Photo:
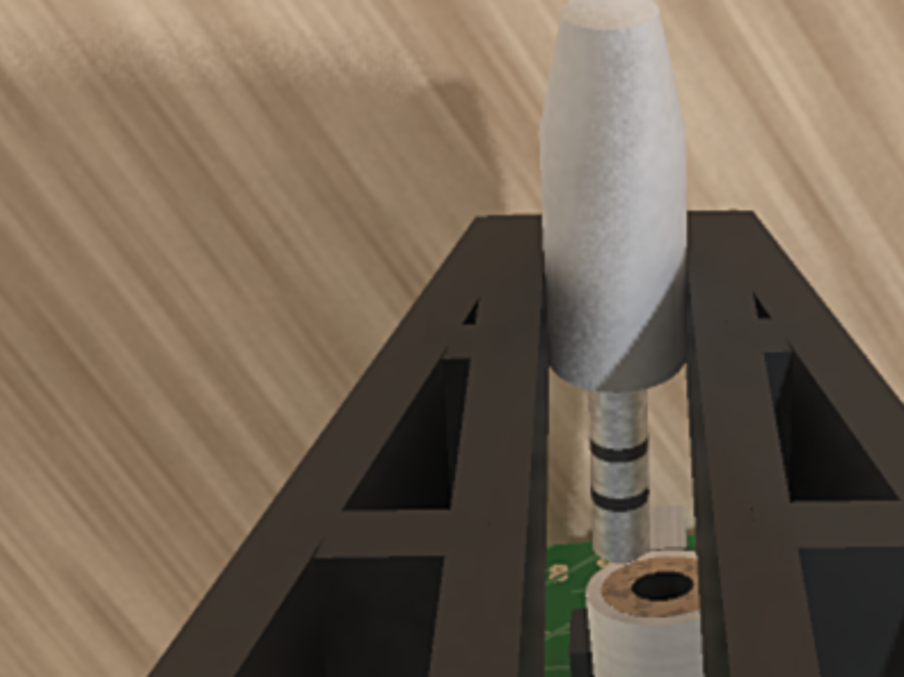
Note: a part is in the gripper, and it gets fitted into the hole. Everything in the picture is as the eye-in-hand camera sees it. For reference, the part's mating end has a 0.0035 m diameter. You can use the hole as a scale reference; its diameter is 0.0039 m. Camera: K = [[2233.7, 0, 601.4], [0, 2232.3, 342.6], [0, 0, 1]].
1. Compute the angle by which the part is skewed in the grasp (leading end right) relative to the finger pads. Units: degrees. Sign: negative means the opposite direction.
0

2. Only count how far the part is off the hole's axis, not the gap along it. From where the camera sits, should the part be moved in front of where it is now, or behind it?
in front

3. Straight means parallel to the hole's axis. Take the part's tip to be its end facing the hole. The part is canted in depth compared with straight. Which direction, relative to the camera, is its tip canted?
Away from the camera

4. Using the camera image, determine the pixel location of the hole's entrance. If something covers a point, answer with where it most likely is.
[662, 586]

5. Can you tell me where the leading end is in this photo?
[621, 551]

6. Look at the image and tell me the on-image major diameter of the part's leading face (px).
40 px

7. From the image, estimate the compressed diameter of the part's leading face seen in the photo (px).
23 px

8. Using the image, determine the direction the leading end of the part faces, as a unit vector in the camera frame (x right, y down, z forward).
[0.02, 0.86, 0.51]

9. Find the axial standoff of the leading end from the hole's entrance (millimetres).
2.1 mm

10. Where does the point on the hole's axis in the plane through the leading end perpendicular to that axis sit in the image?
[659, 556]

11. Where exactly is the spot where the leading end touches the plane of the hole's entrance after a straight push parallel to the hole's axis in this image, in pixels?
[624, 581]
